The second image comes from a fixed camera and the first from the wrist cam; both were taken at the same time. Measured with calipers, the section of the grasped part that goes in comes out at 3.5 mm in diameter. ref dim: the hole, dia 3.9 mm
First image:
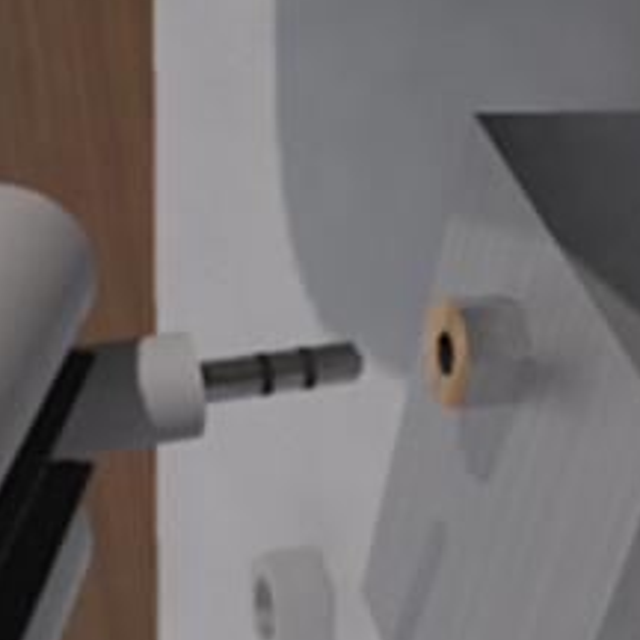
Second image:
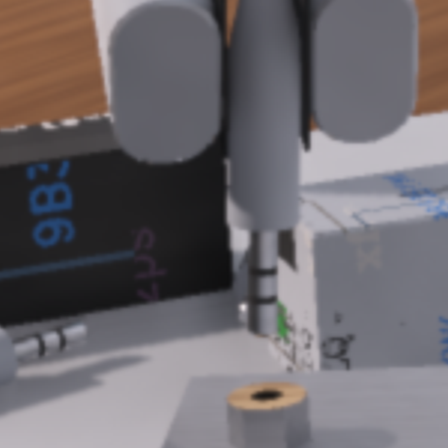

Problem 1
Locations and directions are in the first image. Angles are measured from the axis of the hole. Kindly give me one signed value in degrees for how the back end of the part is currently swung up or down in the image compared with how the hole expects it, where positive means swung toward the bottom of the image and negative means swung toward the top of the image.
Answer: +4°
